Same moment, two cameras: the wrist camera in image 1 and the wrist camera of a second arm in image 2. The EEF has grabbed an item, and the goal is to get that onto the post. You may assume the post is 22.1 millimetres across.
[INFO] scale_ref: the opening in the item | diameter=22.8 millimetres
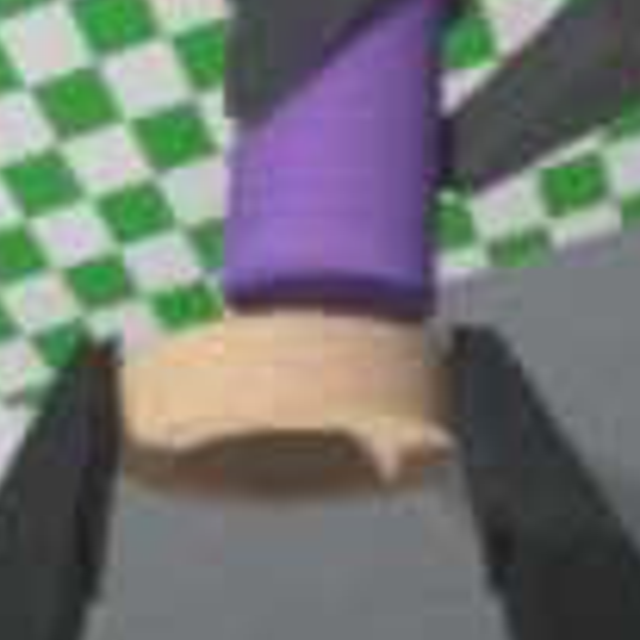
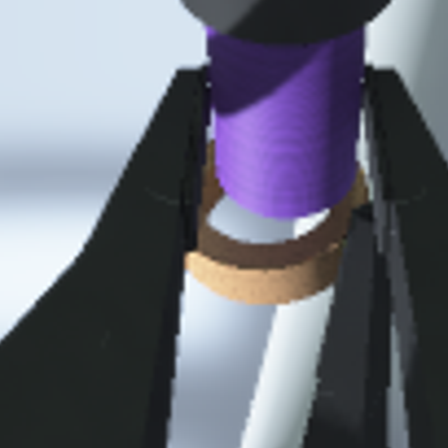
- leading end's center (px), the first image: [285, 376]
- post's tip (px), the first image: [326, 299]
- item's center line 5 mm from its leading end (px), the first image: [287, 425]
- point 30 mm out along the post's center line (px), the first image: [306, 601]
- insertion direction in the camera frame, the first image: [0.09, -0.91, 0.40]
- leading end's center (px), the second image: [267, 189]
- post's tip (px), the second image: [286, 162]
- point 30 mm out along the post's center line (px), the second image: [287, 272]
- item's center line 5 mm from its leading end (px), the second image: [270, 209]
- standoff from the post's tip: 8.5 mm
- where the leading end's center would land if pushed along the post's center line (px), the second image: [266, 155]
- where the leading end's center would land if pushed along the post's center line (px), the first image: [292, 296]

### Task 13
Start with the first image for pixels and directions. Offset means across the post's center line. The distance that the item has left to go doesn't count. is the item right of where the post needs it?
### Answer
no

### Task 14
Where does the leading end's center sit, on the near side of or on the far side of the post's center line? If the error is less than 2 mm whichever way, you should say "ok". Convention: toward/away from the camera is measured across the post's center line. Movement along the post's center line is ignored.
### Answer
ok

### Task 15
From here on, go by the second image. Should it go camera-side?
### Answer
Yes.

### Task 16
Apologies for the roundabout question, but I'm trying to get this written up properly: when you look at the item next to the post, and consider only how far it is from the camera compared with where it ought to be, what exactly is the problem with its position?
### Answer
It's too far from the camera
